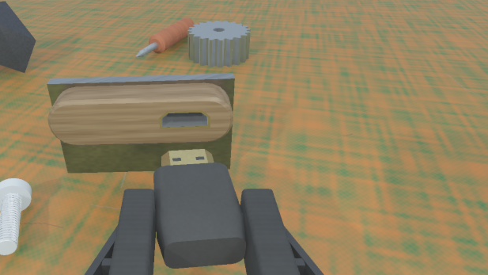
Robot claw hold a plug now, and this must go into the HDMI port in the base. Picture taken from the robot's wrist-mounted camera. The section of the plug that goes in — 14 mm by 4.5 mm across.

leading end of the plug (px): (186, 155)
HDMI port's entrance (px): (184, 119)
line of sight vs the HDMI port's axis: 31°
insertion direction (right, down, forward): [0.00, -0.51, 0.86]

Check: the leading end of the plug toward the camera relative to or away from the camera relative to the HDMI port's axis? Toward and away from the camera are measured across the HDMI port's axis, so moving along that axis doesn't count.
away

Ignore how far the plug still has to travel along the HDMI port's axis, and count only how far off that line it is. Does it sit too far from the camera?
Yes.
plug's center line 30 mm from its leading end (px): (203, 243)

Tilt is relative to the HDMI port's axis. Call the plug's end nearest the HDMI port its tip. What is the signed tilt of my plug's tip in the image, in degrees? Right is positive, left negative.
-5°

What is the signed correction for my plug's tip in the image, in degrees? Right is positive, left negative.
5°
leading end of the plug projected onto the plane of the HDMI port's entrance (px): (185, 125)
